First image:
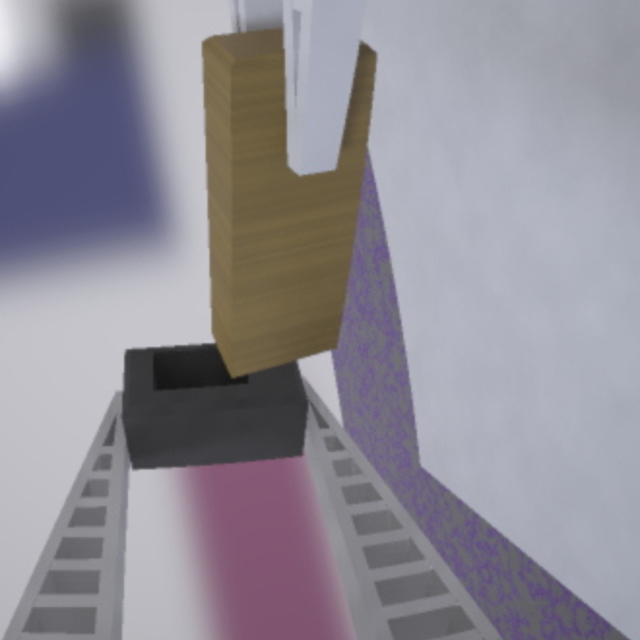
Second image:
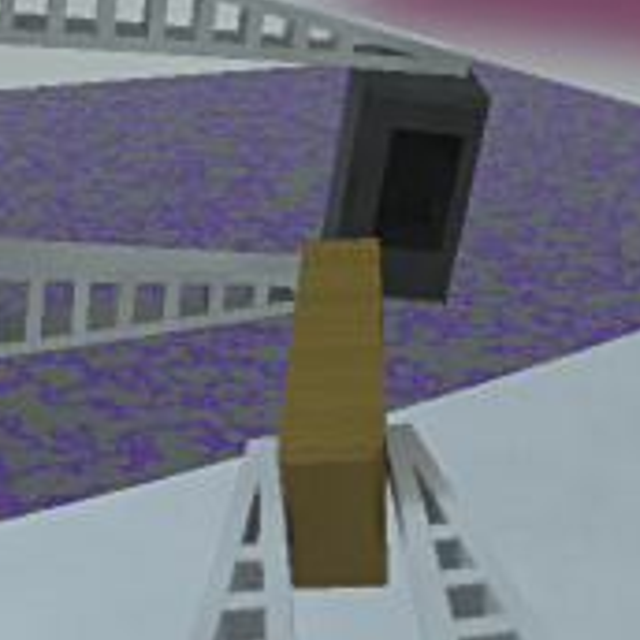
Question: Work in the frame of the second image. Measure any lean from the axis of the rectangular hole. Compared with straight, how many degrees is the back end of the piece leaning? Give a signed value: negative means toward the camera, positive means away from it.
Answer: -3°
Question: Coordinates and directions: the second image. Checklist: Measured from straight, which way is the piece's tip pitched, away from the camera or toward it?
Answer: The tip is pitched 3° away from the camera.
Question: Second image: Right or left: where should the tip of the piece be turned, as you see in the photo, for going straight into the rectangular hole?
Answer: left
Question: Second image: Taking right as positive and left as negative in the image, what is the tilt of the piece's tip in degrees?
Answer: 6°
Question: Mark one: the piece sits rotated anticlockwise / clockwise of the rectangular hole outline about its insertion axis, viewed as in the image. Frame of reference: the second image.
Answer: anticlockwise
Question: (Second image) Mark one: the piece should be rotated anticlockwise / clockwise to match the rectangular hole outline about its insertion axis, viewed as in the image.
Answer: clockwise
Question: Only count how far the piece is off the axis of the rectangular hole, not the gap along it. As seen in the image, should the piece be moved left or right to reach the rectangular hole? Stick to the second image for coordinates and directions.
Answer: Right
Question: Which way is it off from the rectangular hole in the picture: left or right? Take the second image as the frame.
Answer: Left
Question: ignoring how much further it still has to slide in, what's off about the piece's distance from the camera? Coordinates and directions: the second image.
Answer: it's too far
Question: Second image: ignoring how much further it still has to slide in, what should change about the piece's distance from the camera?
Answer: make it closer
